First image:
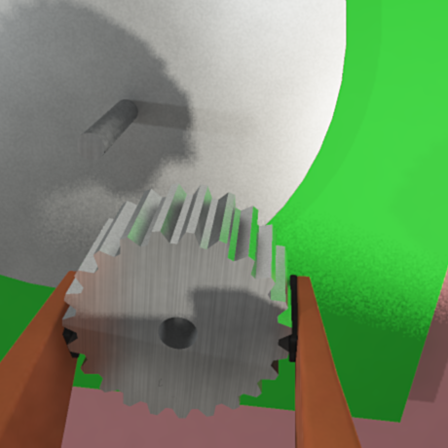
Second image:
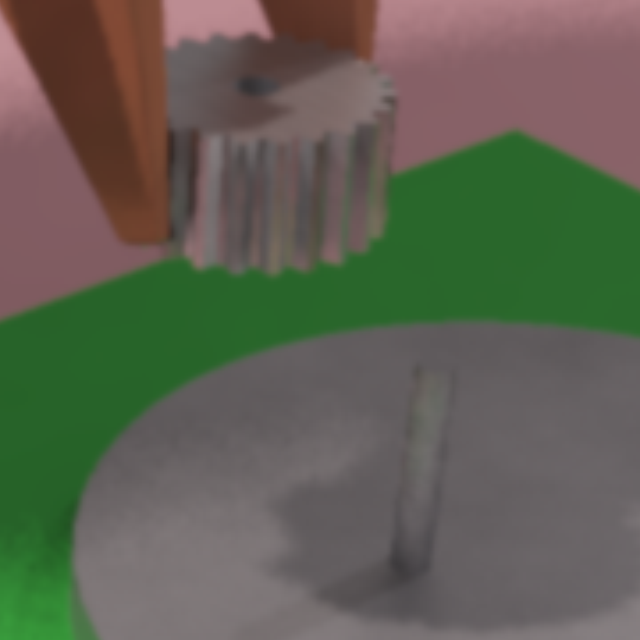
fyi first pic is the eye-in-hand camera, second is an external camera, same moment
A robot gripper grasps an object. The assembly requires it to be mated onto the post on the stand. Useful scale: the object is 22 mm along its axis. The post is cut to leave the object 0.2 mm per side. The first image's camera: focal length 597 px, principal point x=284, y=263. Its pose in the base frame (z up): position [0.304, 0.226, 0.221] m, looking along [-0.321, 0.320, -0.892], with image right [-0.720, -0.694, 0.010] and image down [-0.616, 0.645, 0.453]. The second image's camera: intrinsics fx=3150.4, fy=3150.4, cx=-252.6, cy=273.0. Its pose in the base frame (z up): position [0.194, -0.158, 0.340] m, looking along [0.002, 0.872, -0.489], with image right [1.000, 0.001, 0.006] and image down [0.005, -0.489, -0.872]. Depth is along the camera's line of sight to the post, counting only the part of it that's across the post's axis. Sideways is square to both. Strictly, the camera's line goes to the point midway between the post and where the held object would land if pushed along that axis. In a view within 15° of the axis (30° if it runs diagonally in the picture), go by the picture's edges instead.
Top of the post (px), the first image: x=90, y=146
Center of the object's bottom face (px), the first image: x=192, y=274
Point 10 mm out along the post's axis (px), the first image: x=78, y=158
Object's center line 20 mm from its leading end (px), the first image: x=179, y=327
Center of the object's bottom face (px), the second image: x=249, y=212
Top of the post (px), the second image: x=436, y=362
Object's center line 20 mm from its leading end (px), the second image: x=255, y=97
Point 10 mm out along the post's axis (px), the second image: x=443, y=310
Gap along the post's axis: 31 mm
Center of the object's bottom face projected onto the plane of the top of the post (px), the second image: x=233, y=377
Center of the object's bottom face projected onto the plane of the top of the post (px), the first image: x=207, y=220

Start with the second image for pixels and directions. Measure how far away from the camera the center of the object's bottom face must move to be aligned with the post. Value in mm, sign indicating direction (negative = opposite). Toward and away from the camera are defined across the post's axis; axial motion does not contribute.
12

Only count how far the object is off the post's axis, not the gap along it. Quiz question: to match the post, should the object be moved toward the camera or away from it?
Away from it

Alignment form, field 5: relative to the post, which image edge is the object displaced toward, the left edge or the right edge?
Left edge

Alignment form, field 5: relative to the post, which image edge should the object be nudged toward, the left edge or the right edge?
Right edge

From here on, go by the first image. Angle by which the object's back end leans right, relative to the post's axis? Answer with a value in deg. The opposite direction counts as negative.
1
